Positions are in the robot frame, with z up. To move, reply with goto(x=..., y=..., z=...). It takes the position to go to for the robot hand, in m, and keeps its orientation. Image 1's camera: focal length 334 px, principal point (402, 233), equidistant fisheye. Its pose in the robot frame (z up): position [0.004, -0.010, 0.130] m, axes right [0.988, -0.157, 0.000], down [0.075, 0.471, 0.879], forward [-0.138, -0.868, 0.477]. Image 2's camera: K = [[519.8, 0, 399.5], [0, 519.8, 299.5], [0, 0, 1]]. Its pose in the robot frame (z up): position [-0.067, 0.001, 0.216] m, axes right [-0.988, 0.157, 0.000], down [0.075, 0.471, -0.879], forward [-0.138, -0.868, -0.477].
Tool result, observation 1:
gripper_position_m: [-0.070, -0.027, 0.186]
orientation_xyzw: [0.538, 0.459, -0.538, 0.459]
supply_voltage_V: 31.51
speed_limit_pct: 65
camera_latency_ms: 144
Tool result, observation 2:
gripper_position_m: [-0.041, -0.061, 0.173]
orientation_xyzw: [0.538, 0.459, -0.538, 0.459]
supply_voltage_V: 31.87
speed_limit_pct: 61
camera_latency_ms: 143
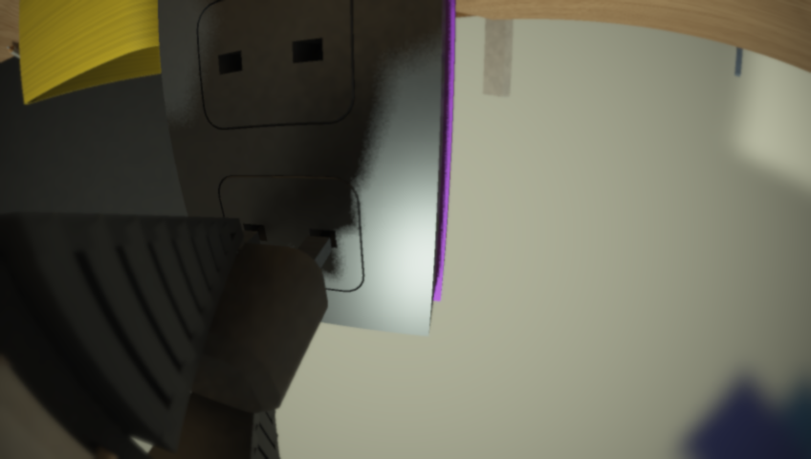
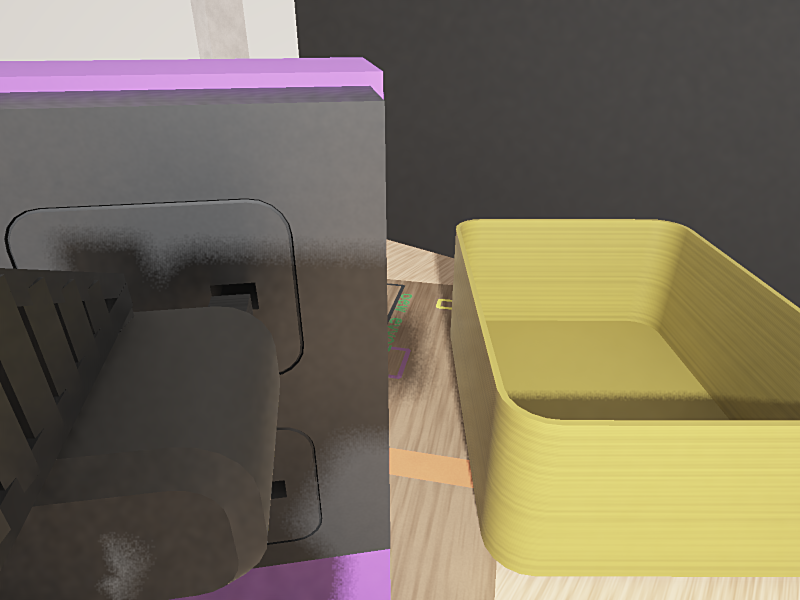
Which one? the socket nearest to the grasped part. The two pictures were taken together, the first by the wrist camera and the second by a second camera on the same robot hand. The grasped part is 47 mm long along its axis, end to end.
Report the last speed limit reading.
61%
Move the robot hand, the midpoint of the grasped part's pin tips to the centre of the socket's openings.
goto(x=-0.041, y=-0.063, z=0.173)
